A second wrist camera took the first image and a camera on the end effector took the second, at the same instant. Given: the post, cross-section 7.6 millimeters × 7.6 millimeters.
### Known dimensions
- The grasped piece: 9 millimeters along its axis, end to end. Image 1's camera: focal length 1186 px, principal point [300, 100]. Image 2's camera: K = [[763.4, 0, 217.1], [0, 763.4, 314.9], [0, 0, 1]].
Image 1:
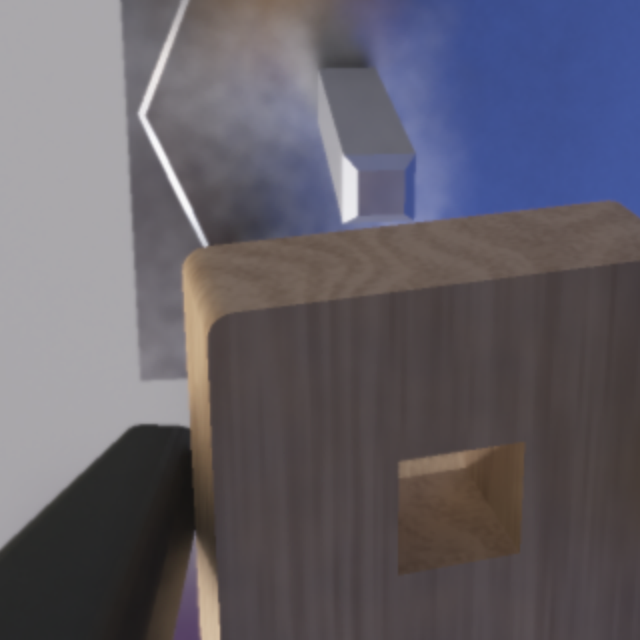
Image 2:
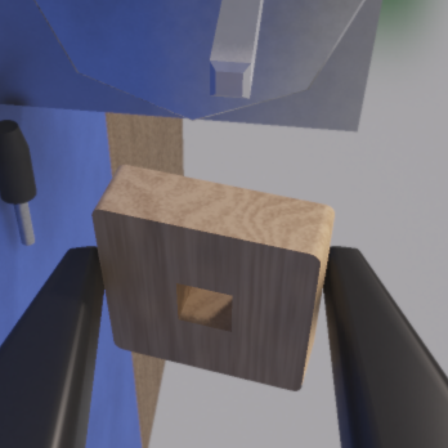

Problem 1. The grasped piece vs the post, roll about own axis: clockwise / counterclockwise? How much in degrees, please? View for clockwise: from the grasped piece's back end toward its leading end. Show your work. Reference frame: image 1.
Across its leading end, its midline runs from [191, 459] to [613, 394]
Matched to the post, that would run from [191, 457] to [613, 396]
So it's rolled about 1° counterclockwise
So: 1° counterclockwise
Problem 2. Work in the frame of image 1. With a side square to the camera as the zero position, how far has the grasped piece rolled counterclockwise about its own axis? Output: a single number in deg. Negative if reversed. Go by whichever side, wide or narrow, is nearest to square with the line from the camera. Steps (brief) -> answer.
Across its leading end, its midline runs from [191, 459] to [613, 394]
Square to the camera, that would run from [221, 545] to [596, 309]
So it's rolled about 27° clockwise
So: -27
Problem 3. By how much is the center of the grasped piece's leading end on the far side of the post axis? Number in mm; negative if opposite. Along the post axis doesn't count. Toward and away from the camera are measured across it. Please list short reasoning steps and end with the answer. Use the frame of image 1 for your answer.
Image 1: leading end at [411, 425], post at [380, 192]
Image 2: leading end at [223, 260], post at [229, 84]
Let g be the gap along the axis, d the offset away from image 1's camera, and s the offset to the right in image 1
s ≈ -3.4 mm
In image 1 it looks 15.7 mm out along the axis: 0.38 g + 0.92 d + 0.03 s = 15.7
In image 2 it looks 24.8 mm out along the axis: 0.57 g - 0.75 d + 0.33 s = 24.8
Solving: g = 44.1 mm, d = -1.0 mm
So: -1.0
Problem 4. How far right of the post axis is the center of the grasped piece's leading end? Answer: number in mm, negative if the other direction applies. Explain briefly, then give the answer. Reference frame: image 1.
Leading end at [411, 425], post at [380, 192]
Gap along the axis ≈ 43.8 mm
Pushed straight on, it lands at [346, 192]
Its miss has a component of 32.4 px left
Scale that way ≈ 9.64 px/mm
Offset = 32.4 / 9.64 = 3.4 mm
So: -3.4
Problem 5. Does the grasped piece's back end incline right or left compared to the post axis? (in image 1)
Right
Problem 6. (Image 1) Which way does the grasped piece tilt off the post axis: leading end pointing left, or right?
Left
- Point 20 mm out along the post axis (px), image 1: [409, 275]
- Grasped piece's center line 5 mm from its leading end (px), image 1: [436, 467]
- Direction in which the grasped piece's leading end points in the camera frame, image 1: [-0.24, -0.28, 0.93]
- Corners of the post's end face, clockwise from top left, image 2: [215, 71], [243, 73], [242, 96], [215, 94]
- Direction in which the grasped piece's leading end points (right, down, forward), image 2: [0.28, -0.75, 0.60]
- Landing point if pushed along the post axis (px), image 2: [248, 86]
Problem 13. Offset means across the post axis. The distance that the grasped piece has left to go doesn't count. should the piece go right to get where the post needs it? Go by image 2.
no
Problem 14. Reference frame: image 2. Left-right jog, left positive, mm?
3.5 mm
